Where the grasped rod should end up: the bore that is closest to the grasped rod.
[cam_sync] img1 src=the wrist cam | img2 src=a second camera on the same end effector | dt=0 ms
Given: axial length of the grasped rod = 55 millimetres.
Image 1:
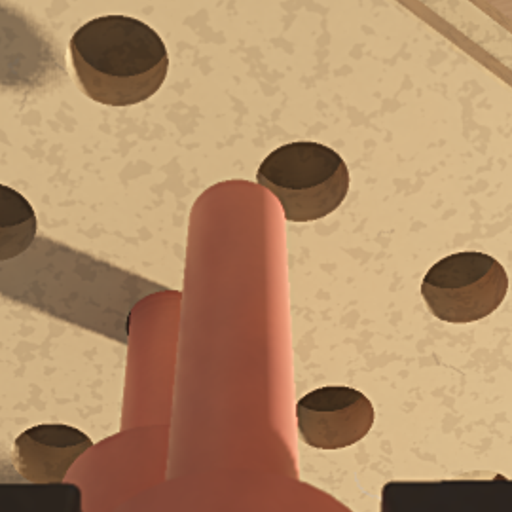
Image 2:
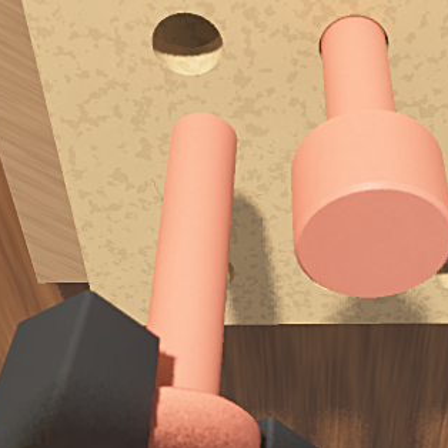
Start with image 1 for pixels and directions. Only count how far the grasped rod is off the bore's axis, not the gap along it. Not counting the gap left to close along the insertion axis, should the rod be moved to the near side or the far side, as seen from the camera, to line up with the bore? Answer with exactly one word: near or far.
far
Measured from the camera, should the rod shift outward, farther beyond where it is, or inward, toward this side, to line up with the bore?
Outward
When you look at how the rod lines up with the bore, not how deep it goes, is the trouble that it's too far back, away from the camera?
No
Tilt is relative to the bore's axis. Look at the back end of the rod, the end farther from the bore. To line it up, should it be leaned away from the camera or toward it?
Away
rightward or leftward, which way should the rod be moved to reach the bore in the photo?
rightward
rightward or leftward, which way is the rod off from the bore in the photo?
leftward
